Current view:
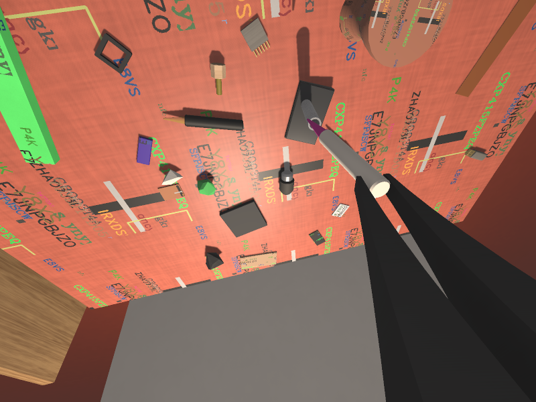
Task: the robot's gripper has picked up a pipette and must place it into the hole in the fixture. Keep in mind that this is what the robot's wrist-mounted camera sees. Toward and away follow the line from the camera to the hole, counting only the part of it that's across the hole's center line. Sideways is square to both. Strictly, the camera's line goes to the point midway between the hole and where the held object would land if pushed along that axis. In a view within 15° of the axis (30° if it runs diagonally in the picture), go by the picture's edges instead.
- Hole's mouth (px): (314, 124)
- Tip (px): (307, 119)
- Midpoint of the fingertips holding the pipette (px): (370, 180)
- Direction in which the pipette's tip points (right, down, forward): [-0.20, -0.59, 0.78]
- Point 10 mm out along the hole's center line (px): (316, 127)
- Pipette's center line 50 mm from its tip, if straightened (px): (315, 139)
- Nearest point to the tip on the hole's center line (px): (316, 128)
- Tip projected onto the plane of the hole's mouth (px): (306, 115)

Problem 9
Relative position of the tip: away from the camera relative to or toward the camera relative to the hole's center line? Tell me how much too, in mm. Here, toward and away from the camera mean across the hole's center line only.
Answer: Toward, 13 mm

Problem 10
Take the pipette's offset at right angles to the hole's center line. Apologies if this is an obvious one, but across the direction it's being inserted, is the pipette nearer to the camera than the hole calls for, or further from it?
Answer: nearer

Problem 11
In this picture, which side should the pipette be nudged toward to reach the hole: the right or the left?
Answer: It should be nudged toward the right.

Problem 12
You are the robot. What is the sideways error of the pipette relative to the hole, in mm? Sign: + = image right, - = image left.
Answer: -4 mm

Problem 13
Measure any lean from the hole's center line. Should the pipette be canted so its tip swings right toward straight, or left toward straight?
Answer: Right

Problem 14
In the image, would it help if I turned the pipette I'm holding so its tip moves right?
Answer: Yes
